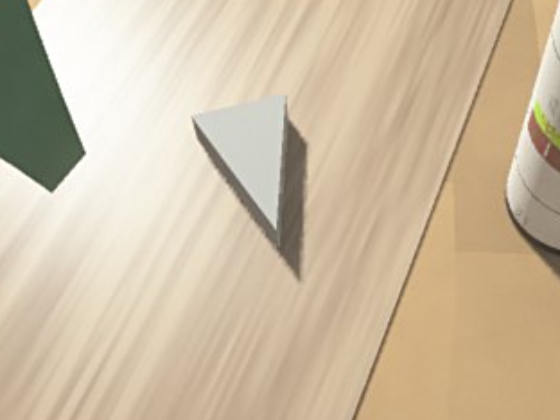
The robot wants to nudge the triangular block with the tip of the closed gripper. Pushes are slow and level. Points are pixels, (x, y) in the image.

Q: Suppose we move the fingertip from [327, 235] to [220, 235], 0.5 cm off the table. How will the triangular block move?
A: It slides, and turns clockwise by about 35° (seen from above).
